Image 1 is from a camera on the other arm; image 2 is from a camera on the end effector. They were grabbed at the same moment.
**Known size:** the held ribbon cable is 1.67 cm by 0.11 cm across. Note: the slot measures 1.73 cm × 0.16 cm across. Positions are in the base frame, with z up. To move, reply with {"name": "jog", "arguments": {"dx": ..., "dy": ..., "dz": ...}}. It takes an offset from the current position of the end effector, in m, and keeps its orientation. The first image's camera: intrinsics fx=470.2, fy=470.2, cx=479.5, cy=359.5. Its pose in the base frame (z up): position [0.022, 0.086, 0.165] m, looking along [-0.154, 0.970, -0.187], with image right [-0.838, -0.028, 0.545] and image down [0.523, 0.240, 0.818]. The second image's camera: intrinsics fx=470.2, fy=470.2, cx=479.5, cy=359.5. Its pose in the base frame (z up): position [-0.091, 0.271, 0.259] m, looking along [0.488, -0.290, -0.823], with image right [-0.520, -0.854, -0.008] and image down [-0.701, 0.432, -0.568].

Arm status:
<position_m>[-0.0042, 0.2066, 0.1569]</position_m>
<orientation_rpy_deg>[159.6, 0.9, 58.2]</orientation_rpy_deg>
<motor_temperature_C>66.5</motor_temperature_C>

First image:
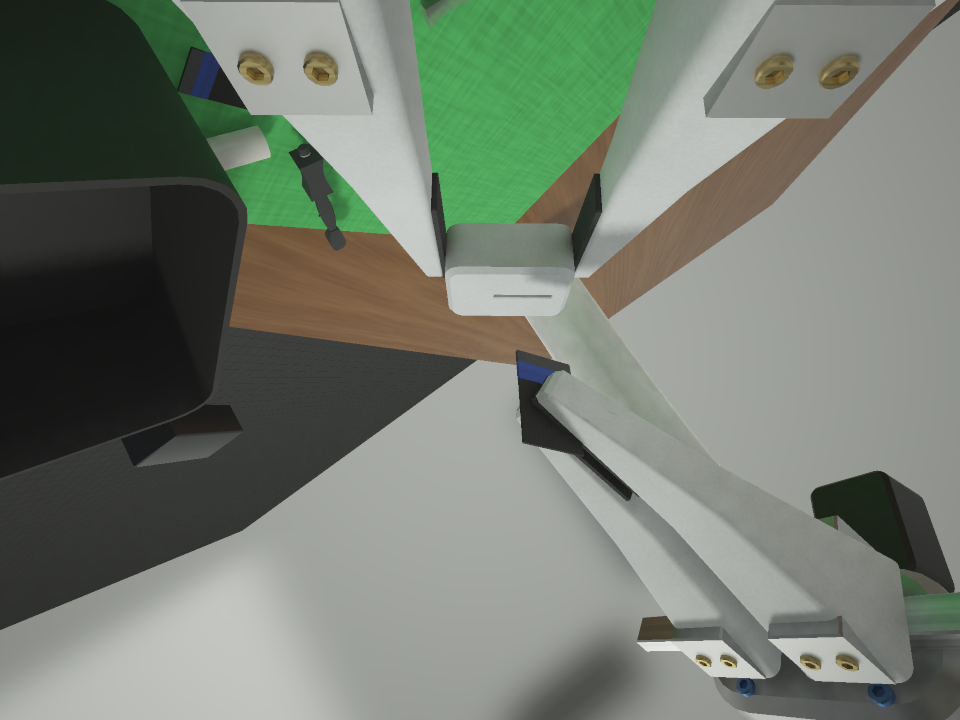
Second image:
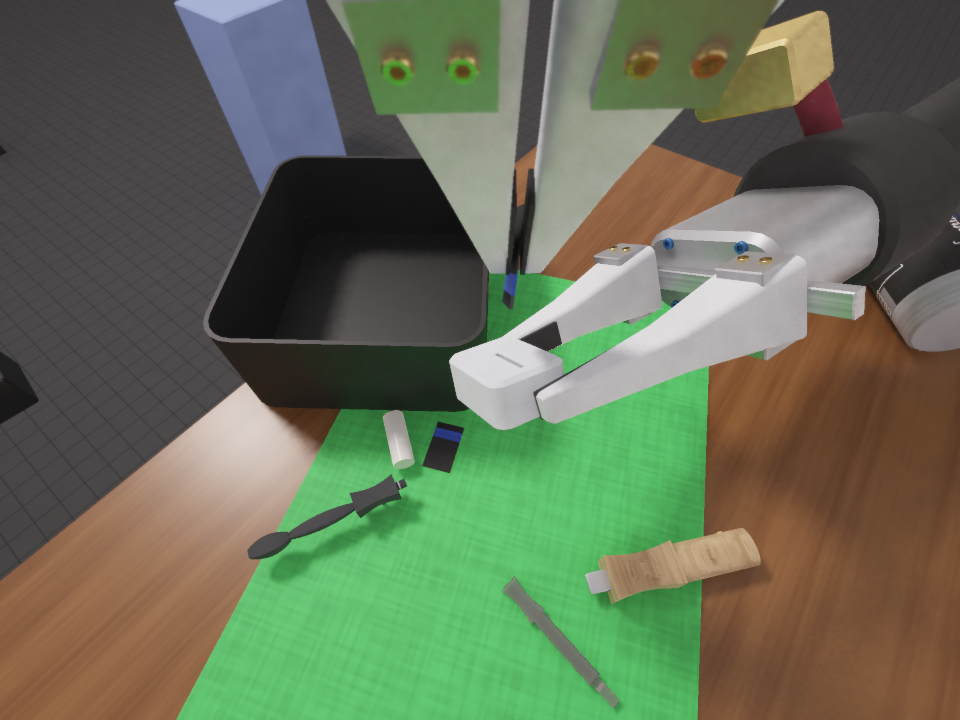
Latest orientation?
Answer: [159.6, 0.9, 58.2]
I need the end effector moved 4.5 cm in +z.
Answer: {"name": "jog", "arguments": {"dx": 0.0000, "dy": 0.0000, "dz": 0.0450}}
